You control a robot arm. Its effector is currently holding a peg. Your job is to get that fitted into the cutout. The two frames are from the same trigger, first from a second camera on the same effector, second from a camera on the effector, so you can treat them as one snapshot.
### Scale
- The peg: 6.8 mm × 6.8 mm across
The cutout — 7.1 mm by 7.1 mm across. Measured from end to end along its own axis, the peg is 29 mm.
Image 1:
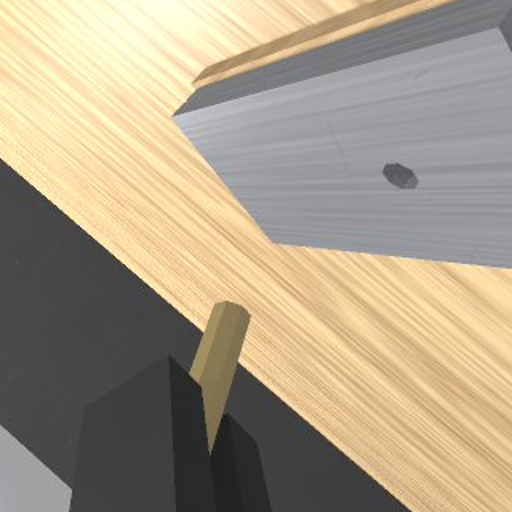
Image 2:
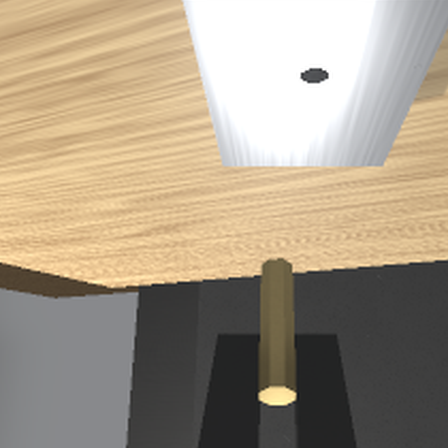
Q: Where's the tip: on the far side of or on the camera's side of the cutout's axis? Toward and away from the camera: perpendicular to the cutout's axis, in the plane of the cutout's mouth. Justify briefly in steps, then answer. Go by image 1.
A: Image 1: tip at [231, 314], cutout at [400, 176]
Image 2: tip at [276, 268], cutout at [314, 75]
Let g be the gap along the axis, d the offset away from image 1's camera, and s the offset to the right in image 1
s ≈ -10.2 mm
In image 1 it looks 35.4 mm out along the axis: 0.81 g + 0.58 d + 0.03 s = 35.4
In image 2 it looks -9.2 mm across the axis (right is positive): 0.55 d + 0.83 s = -9.2
Solving: g = 45.0 mm, d = -1.3 mm
Answer: Camera's side
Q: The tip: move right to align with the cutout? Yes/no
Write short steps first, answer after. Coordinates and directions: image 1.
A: Tip at [231, 314], cutout at [400, 176]
Gap along the axis ≈ 44.8 mm
Pushed straight in, it lands at [358, 146]
Its miss has a component of 51.8 px left
Scale that way ≈ 5.1 px/mm
Offset = 51.8 / 5.1 = 10.2 mm
Answer: Yes
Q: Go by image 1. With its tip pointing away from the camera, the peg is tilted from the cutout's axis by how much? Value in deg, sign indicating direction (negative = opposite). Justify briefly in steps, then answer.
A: If it were straight, the peg would be seen about 75° from end-on
It's seen about 54° from end-on
Its tail end leans 75 - 54 = 21° towards the camera, so its tip points away from the camera
Answer: +21
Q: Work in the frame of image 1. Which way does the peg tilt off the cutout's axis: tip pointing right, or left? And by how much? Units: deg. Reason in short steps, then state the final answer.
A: Tip at [231, 314]
10 mm back along its center line: [216, 360]
If it were straight, that would be at [198, 358]
The difference has a component of 16.6 px right
At about 6.01 px/mm, that's 16.6 / 6.01 = 2.8 mm
Its tail end leans asin(2.8 / 10) = 16° that way, so its tip points left
Answer: 16 deg left
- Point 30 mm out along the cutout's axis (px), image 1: [321, 288]
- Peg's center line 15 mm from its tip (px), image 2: [277, 328]
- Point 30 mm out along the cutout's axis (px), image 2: [317, 196]
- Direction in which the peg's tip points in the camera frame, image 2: [0.00, -0.69, 0.73]
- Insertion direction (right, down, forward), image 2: [0.00, -0.94, 0.34]
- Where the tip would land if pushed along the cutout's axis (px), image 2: [276, 86]
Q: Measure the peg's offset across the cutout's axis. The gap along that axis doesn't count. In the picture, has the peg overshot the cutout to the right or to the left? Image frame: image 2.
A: It has overshot to the left.
